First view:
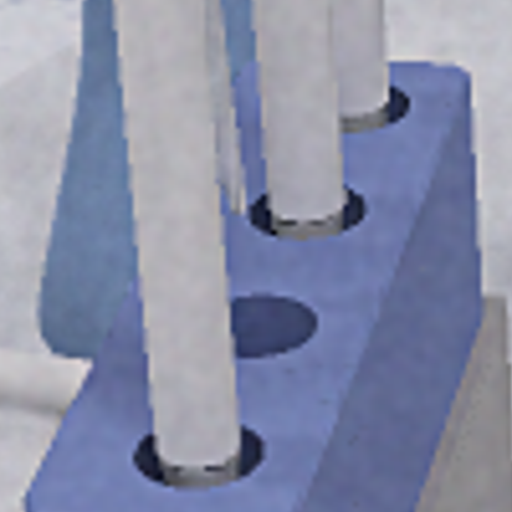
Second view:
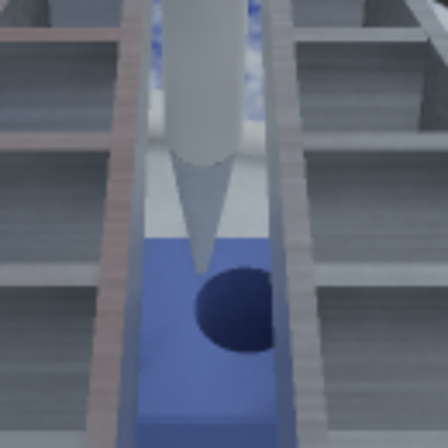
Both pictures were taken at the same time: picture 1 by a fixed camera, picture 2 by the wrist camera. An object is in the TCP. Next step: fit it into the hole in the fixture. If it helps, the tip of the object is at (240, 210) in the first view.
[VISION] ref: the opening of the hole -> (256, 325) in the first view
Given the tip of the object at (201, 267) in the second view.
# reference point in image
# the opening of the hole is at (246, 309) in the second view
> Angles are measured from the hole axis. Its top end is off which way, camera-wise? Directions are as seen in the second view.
Toward the camera.

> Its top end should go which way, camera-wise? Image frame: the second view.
Away from the camera.

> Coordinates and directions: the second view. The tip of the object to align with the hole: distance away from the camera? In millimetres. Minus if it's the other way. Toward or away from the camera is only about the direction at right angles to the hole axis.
2.6

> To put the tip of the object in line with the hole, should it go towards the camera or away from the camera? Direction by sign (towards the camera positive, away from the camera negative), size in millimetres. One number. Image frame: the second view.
-2.6
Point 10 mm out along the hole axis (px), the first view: (249, 250)
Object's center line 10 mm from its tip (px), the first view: (220, 135)
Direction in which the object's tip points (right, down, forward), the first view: [0.26, 0.90, 0.36]
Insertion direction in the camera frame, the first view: [0.11, 0.91, 0.41]
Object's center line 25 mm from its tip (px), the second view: (202, 160)
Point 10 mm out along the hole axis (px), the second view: (247, 261)
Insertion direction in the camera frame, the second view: [0.00, 0.82, 0.57]
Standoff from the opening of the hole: 11.8 mm
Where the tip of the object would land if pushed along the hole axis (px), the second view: (201, 324)
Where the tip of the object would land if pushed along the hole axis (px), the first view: (247, 298)
